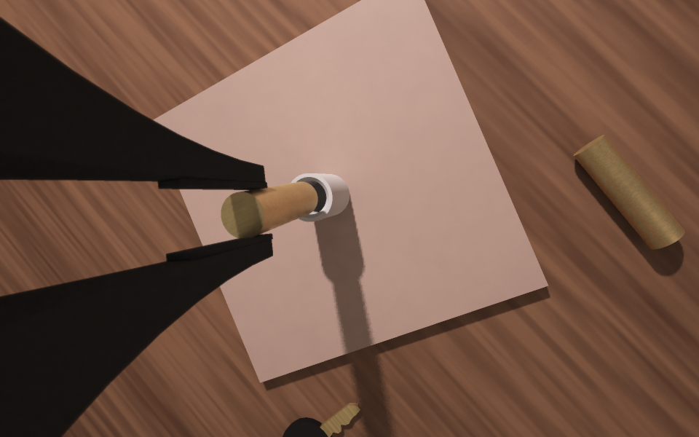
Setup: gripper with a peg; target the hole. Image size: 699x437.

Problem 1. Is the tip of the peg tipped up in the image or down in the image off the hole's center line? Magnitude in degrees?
Up, 3 deg

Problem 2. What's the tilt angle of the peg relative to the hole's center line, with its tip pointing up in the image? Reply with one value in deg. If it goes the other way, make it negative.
3

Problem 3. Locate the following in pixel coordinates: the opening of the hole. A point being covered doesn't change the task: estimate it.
[309, 197]

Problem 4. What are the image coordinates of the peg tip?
[301, 198]

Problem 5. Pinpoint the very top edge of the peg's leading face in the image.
[299, 181]

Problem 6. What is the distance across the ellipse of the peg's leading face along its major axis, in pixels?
34 px

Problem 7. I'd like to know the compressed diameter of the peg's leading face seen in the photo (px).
32 px

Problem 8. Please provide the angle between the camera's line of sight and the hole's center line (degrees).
20 deg

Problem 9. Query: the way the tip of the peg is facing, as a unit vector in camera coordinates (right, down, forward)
[0.23, -0.14, 0.96]

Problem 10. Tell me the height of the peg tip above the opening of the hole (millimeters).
7 mm

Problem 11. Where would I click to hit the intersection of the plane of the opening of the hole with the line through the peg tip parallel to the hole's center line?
[308, 197]
